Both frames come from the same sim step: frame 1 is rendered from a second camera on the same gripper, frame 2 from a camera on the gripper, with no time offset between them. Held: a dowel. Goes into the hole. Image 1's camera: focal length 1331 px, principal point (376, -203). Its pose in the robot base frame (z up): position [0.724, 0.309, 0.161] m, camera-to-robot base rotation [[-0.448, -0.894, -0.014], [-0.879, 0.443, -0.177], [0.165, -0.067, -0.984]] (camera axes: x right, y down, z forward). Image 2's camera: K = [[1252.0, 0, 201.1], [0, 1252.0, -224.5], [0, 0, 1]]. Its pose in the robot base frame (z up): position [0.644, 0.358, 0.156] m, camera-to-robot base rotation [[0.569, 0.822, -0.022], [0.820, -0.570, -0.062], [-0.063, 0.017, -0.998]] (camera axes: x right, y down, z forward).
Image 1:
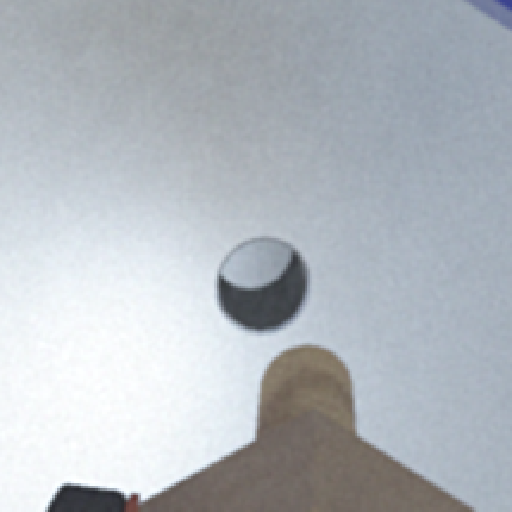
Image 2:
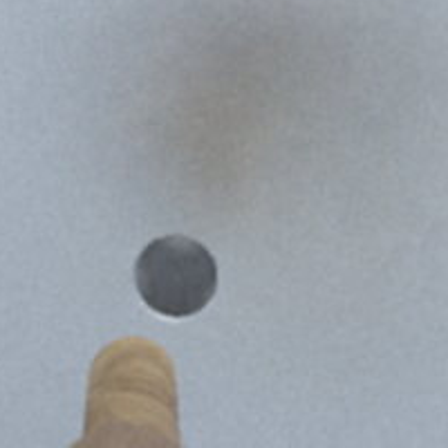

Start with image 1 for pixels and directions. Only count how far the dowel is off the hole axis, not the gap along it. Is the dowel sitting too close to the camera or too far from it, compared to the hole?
Too far
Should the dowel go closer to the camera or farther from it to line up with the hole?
Closer
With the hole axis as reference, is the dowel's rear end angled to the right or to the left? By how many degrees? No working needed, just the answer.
left, 7°
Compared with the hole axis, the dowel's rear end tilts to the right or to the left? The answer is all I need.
left
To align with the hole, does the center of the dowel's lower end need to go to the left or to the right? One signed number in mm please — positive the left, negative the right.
1.1
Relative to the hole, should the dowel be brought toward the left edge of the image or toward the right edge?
It should be brought toward the left edge.
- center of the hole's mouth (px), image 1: (263, 286)
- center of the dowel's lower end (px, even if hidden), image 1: (306, 389)
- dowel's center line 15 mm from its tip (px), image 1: (305, 476)
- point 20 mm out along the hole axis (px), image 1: (282, 355)
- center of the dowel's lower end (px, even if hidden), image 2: (132, 378)
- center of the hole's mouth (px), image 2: (175, 277)
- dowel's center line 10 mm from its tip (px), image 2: (131, 435)
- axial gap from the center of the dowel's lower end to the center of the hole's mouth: 23.9 mm
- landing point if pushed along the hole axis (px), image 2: (158, 265)
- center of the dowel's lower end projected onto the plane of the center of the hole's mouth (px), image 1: (279, 300)
